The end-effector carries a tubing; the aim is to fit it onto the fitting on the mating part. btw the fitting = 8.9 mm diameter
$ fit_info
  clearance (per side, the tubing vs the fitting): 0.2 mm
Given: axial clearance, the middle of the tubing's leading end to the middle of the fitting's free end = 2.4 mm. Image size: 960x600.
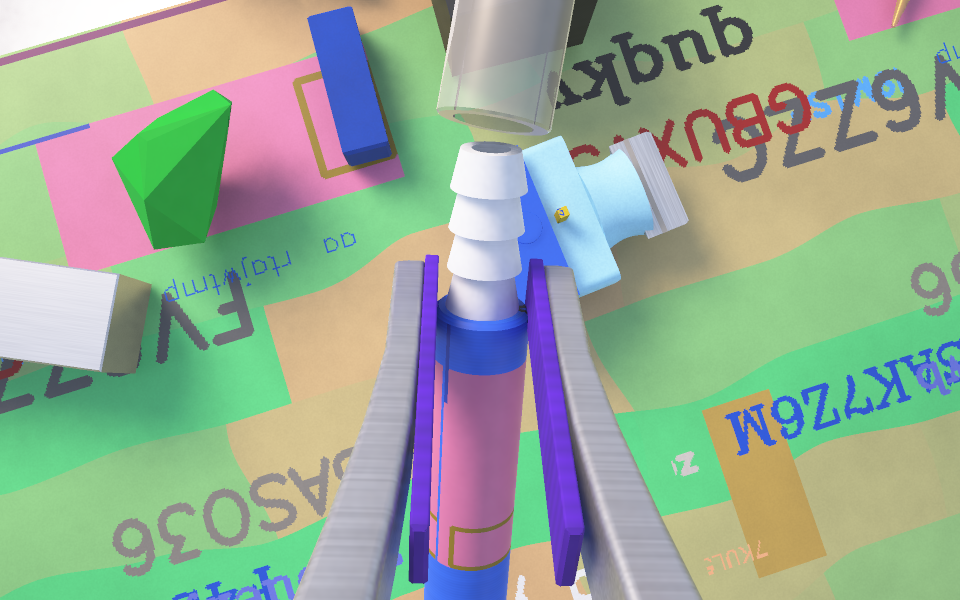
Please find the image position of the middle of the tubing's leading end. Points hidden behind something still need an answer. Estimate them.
(493, 123)

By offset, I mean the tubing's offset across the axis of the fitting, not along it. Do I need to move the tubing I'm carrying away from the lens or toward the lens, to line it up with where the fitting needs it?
I need to move it toward the lens.

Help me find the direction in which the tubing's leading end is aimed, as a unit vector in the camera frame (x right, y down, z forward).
[-0.18, 0.98, 0.06]

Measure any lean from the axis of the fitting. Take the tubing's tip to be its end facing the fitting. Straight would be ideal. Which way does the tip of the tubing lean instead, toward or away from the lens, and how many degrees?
Toward the lens, 20°

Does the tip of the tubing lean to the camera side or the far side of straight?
It leans to the camera side, by 20°.

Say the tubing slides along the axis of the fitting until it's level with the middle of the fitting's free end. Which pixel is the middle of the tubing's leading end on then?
(492, 144)

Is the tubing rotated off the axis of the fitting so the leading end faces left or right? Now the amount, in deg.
Left, 7°

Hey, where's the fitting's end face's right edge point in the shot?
(522, 150)

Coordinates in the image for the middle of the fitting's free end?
(491, 148)

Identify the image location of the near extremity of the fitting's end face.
(490, 155)

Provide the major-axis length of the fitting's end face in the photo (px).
62 px

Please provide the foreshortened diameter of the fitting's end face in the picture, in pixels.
14 px
